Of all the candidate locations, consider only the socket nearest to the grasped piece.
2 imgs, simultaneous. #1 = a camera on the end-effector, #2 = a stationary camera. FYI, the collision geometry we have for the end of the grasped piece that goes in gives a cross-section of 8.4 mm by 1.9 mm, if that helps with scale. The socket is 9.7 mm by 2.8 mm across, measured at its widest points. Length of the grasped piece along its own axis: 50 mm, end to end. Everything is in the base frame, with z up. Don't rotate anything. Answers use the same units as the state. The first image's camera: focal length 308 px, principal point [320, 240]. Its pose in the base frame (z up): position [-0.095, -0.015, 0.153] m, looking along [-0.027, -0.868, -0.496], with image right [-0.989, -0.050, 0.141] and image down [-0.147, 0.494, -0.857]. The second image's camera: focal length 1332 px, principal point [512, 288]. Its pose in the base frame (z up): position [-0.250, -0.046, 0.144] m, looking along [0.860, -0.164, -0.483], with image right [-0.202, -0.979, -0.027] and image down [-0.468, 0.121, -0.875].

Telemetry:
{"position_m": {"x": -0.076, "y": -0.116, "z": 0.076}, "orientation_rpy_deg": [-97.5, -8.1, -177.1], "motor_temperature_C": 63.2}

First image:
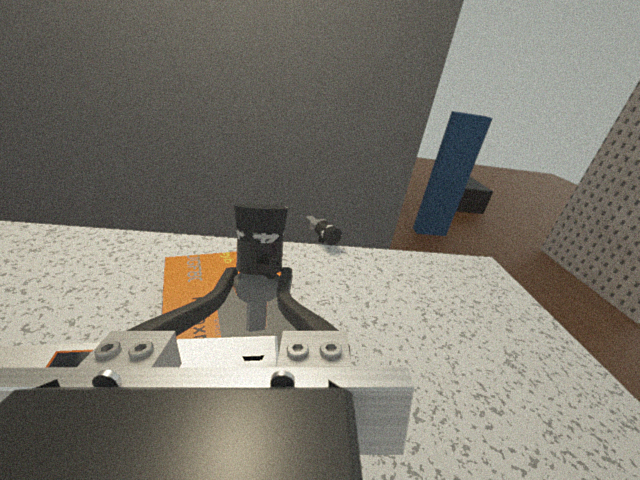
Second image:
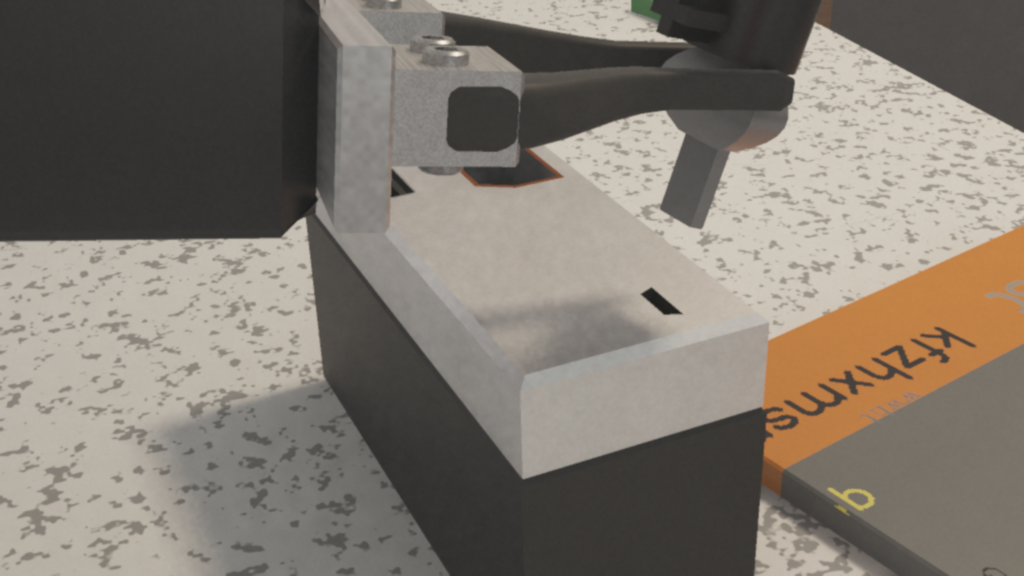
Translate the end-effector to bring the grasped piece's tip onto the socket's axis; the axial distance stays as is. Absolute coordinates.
{"x": -0.076, "y": -0.114, "z": 0.076}
